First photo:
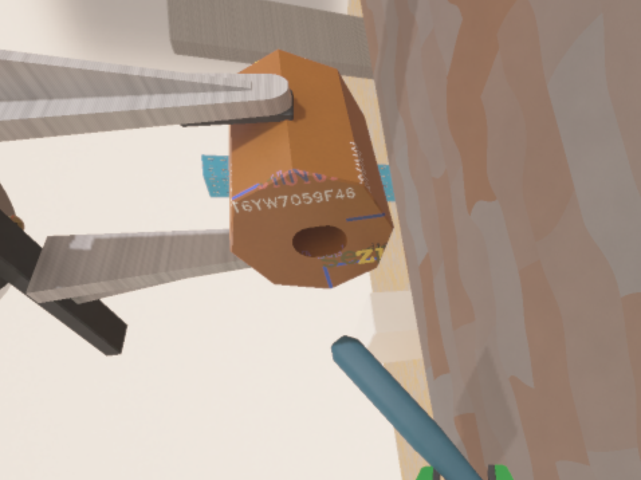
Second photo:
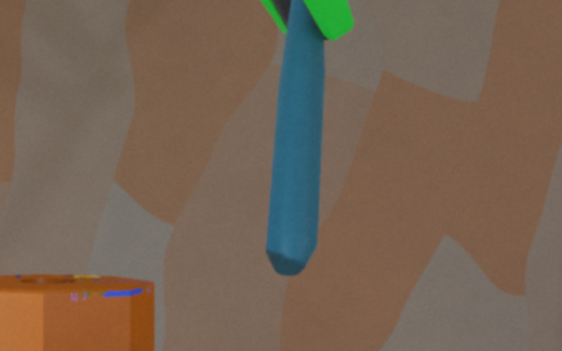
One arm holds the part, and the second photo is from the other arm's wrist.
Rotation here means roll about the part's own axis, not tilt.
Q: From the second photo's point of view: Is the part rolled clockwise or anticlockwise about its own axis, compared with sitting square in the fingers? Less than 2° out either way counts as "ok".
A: anticlockwise
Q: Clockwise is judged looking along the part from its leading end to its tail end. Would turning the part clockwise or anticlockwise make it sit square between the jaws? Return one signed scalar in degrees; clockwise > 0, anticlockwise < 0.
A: 10
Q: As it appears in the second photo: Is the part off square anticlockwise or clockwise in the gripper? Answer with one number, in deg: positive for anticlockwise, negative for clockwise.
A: 10
